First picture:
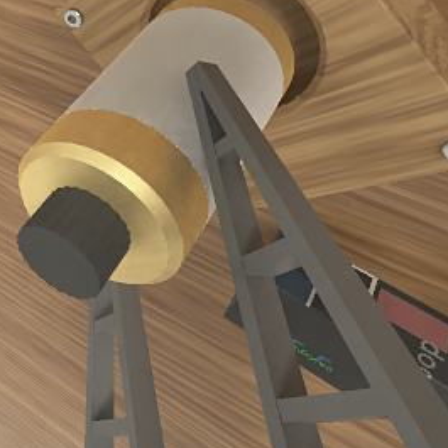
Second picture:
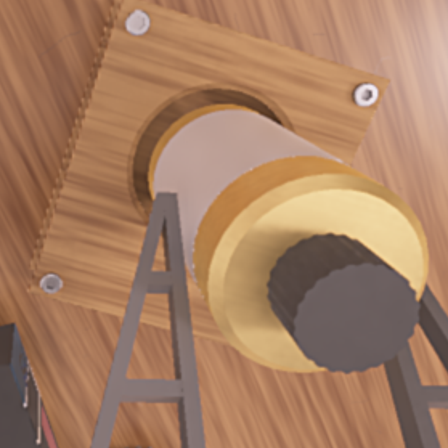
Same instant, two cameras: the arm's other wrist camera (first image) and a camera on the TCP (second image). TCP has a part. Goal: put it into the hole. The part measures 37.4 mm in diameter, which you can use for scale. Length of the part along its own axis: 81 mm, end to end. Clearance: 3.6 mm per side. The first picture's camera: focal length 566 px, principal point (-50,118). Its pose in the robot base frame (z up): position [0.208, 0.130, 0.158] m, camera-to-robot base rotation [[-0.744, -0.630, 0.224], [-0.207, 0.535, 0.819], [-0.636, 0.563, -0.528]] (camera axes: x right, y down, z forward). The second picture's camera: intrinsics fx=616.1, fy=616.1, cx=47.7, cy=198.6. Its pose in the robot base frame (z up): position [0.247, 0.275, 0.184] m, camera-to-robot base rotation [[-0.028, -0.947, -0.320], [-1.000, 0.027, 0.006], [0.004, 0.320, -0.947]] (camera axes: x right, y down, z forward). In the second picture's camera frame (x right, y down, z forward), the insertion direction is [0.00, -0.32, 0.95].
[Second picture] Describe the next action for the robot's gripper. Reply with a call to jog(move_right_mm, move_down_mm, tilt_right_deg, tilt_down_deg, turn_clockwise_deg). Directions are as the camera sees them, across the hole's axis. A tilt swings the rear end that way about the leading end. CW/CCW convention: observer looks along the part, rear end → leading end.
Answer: jog(0.0, 0.4, 0, 0, 0)
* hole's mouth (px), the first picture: (223,49)
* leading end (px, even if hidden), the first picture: (218,53)
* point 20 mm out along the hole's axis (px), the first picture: (193,88)
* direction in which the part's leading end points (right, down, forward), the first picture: [0.64, -0.56, 0.53]
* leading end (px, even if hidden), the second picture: (215,170)
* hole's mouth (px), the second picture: (213,169)
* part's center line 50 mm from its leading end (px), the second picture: (282,241)
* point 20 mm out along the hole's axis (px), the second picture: (233,191)
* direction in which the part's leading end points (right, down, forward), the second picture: [0.00, -0.32, 0.95]
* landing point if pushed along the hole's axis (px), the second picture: (213,168)
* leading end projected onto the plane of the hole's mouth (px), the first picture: (222,48)
